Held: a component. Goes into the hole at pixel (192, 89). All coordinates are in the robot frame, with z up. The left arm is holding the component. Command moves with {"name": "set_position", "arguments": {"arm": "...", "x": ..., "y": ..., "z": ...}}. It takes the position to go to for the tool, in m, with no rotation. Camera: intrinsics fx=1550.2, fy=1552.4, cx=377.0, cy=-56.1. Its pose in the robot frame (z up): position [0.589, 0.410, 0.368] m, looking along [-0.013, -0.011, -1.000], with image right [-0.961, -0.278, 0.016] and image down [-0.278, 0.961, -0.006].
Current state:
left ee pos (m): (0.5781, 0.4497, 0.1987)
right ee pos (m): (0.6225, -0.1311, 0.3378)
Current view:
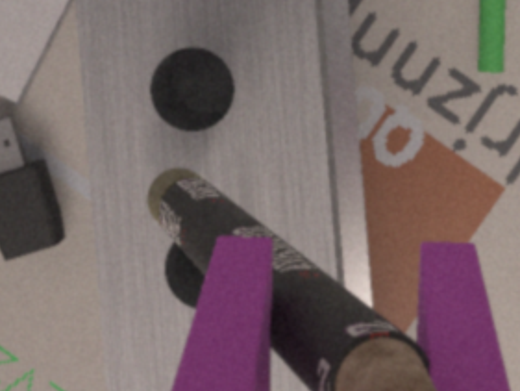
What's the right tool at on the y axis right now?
-0.1311 m
